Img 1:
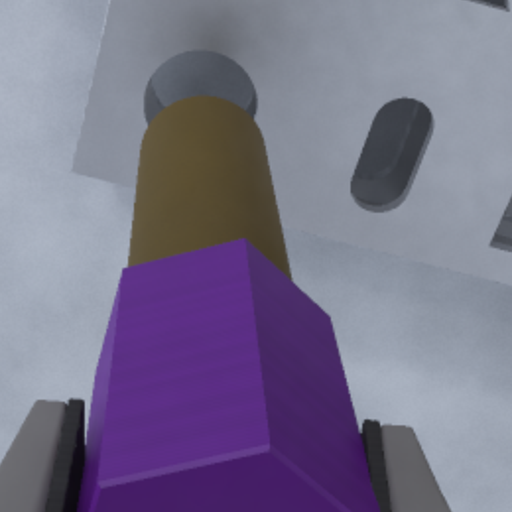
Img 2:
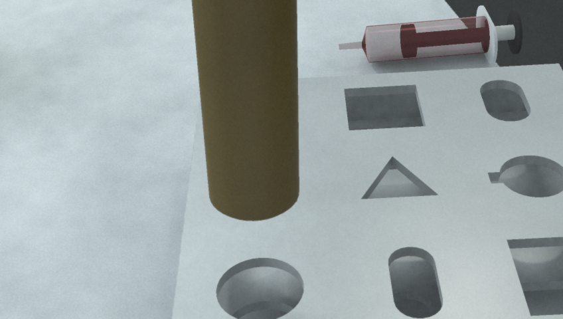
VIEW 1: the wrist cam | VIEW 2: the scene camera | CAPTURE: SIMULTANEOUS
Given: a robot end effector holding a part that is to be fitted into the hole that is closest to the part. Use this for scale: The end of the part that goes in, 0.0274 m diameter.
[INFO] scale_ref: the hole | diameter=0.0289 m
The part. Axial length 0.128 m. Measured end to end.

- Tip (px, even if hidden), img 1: [202, 154]
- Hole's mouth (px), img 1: [200, 106]
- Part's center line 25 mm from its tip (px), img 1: [204, 199]
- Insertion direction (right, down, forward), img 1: [0.05, -0.47, 0.88]
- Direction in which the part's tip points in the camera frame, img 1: [0.00, -0.44, 0.90]
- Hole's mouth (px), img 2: [260, 288]
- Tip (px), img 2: [254, 195]
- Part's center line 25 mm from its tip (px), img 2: [250, 126]
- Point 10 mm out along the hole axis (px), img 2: [257, 266]
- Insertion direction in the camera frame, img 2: [0.06, 0.79, 0.61]
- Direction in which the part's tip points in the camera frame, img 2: [0.02, 0.81, 0.58]
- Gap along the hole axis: 37.6 mm
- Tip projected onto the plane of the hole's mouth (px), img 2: [263, 282]
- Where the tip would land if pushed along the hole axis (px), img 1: [207, 97]

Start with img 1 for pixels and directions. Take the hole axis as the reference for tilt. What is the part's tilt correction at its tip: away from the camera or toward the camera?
The tip needs 2° toward the camera.

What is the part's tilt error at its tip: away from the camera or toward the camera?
The tip is off by 2° away from the camera.

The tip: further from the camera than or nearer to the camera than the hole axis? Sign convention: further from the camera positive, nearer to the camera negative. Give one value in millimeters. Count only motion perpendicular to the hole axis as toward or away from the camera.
-2.5

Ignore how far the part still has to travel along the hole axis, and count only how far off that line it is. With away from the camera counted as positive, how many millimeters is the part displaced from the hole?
-2.5 mm

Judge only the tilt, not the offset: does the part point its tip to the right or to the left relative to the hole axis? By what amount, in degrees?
3 degrees left

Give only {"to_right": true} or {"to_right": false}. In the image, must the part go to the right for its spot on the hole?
{"to_right": false}
